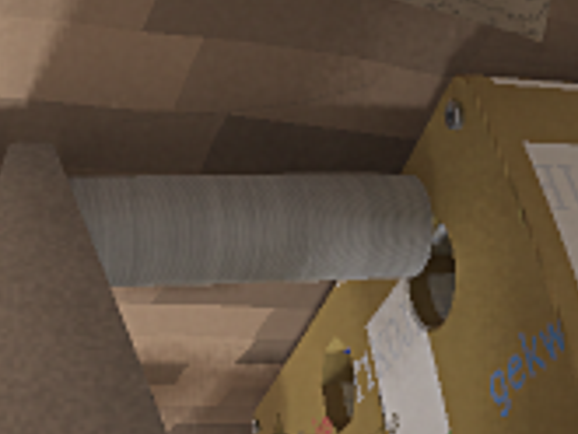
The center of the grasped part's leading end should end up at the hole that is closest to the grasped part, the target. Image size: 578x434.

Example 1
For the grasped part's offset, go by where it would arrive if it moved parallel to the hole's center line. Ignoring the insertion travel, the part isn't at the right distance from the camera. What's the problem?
It's too far from the camera.
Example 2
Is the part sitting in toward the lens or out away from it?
out
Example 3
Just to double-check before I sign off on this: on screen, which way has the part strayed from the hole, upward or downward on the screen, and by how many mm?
Upward, 7 mm
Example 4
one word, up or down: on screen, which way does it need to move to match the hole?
down
